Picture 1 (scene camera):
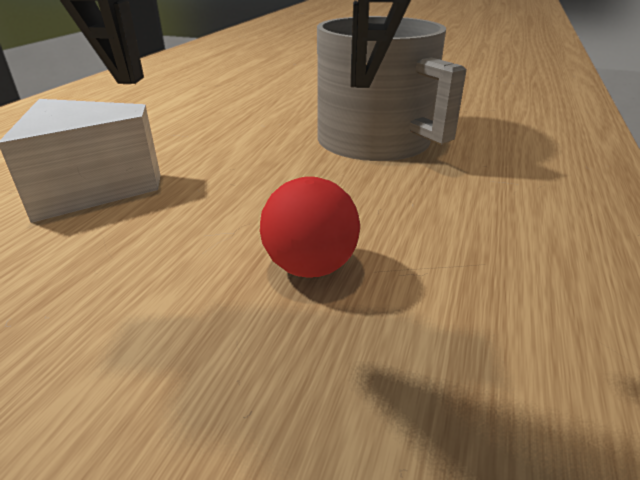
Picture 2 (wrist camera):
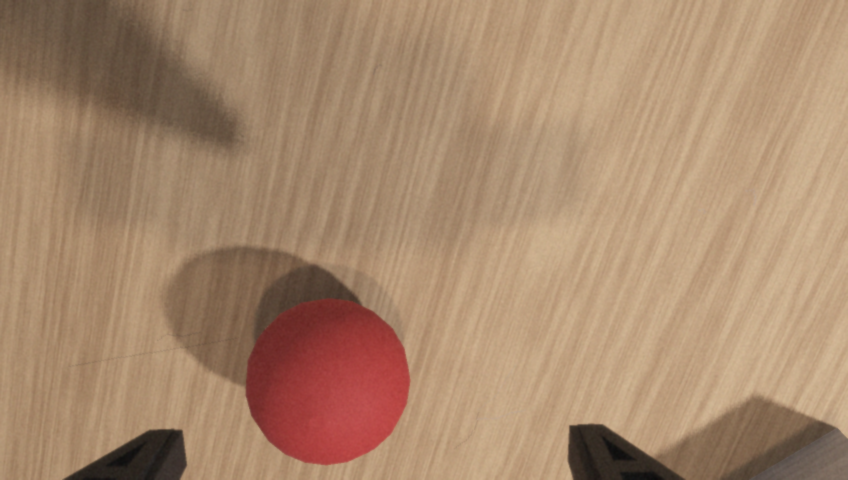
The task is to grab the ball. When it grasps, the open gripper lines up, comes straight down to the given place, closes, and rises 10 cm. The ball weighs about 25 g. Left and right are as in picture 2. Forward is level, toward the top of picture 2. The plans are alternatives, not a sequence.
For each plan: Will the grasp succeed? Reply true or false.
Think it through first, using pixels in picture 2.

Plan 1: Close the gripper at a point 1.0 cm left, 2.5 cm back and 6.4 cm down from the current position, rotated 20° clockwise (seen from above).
Open fingertips: (233, 354) and (473, 427)
Their height above the table: 2.5 cm
Way in: clear.
The fingers overlap it by 1.8 cm from their tips.
Width at the pads: 4.2 cm
Once gripped, the pads press on it about 10° from head-on.
Weight: about 25 g
Center of mass: (328, 379), 0.1 cm horizontally from the middle of where it's gripped
The pads can hold that.
Answer: true

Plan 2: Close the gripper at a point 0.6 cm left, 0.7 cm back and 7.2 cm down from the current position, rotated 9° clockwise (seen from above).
Open fingertips: (248, 299) and (495, 330)
Their height above the table: 1.7 cm
Way in: clear.
The fingers overlap it by 2.0 cm from their tips.
They only catch its edge, so the first finger pushes it aside.
Answer: false

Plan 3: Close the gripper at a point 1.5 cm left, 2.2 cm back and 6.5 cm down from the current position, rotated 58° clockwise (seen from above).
Open fingertips: (262, 278) and (405, 468)
Their height above the table: 2.4 cm
Way in: clear.
The fingers overlap it by 1.9 cm from their tips.
Width at the pads: 4.2 cm
Once gripped, the pads press on it about 10° from head-on.
Weight: about 25 g
Center of mass: (328, 379), 0.3 cm horizontally from the middle of where it's gripped
The pads can hold that.
Answer: true

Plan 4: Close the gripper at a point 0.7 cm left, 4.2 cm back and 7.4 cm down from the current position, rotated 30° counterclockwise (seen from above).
Open fingertips: (275, 476) and (473, 372)
Their height above the table: 1.5 cm
Way in: clear.
The fingers overlap it by 2.0 cm from their tips.
They only catch its edge, so the first finger pushes it aside.
Answer: false
